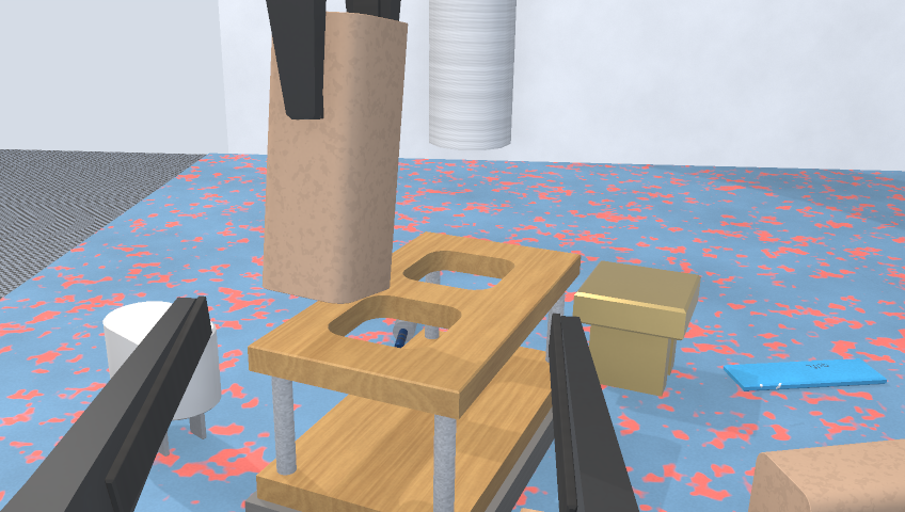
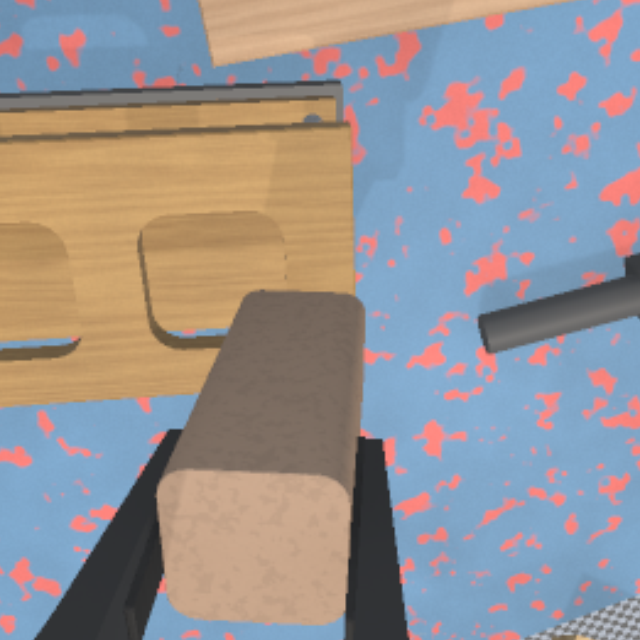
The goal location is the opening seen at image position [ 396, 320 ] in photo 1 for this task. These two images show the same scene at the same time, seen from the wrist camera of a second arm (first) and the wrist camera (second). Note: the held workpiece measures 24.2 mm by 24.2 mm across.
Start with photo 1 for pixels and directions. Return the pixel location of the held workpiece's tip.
(327, 286)
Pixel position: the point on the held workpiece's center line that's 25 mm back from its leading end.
(333, 183)
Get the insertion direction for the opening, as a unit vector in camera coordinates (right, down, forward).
[-0.02, 0.94, 0.33]
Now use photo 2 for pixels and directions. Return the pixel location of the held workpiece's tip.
(302, 349)
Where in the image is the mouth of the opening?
(215, 282)
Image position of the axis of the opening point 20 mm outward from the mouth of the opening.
(210, 320)
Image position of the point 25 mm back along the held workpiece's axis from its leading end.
(288, 410)
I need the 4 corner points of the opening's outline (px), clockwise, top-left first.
(132, 216), (282, 208), (290, 343), (152, 352)
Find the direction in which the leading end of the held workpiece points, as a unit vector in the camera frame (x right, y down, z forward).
[0.05, -0.45, 0.89]
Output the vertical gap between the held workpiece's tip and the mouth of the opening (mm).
13.4
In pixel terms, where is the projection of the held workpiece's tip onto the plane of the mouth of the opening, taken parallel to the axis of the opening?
(299, 322)
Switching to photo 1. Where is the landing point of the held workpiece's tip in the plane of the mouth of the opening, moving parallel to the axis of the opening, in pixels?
(329, 337)
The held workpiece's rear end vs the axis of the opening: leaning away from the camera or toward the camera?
Away
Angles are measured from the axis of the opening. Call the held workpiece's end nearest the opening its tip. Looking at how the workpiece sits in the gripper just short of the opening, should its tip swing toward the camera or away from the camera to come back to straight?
Its tip should swing 7° away from the camera.
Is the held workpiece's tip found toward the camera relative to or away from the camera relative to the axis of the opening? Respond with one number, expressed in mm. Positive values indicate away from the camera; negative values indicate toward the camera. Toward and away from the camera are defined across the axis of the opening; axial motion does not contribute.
-9.8
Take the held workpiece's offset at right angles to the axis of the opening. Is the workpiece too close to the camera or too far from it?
Too close
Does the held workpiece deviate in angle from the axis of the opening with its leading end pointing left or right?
Left
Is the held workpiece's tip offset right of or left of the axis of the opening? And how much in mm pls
16.8 mm left
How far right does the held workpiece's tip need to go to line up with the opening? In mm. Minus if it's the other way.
16.8
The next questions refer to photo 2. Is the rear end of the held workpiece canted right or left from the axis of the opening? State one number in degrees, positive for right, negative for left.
-8
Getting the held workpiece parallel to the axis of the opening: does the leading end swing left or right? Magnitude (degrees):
8° left
